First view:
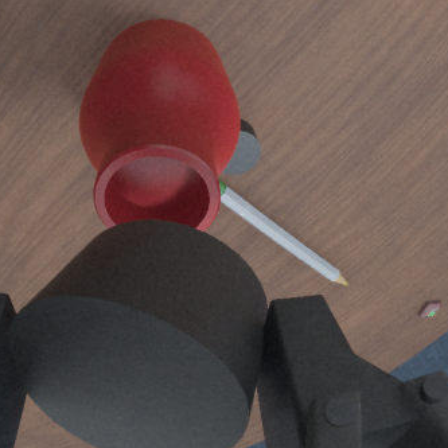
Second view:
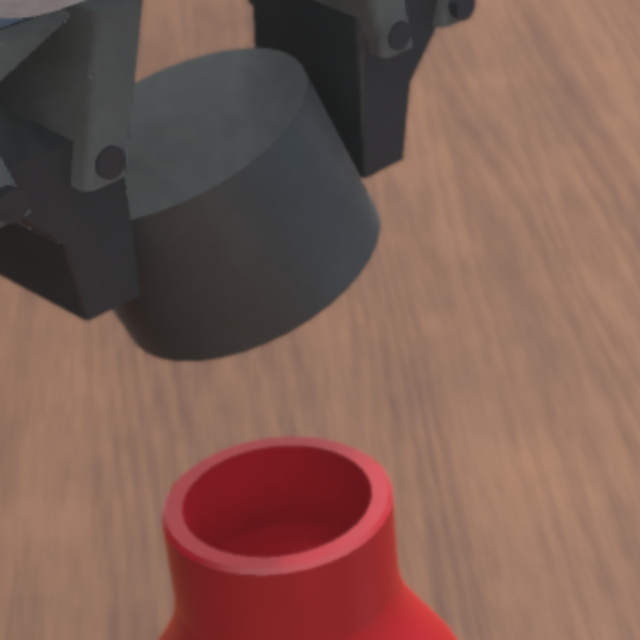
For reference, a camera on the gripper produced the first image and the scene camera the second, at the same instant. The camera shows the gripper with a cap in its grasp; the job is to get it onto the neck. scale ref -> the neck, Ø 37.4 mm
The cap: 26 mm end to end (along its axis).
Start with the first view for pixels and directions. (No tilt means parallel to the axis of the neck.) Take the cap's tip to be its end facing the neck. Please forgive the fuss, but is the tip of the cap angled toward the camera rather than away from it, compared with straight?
No
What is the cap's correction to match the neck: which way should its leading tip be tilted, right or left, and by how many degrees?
Left, 17 degrees
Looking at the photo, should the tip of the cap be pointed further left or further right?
It should be pointed further left.
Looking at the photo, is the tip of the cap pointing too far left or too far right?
It's pointing too far right.
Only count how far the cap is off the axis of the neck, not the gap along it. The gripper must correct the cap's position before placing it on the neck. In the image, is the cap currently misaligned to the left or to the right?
To the right
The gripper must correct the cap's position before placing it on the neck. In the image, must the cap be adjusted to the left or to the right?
To the left
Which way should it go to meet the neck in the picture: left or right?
Left
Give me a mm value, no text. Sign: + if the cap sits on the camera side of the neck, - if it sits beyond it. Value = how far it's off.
2.5
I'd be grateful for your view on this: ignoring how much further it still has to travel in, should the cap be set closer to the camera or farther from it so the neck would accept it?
farther
